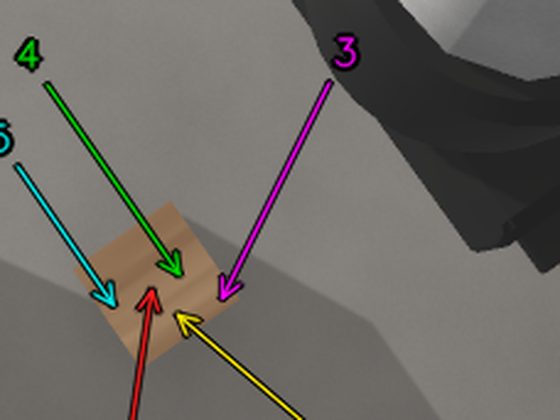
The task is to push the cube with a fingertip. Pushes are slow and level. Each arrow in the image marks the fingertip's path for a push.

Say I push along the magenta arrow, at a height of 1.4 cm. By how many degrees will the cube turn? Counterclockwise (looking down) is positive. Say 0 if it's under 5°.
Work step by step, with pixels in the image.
The push goes from (329, 82) to (222, 298).
In the image, it goes mostly down.
The center of mass is at (155, 285).
The push's line passes right of the center of mass.
Pushing down, right of the center of mass, turns it clockwise.
Answer: -14
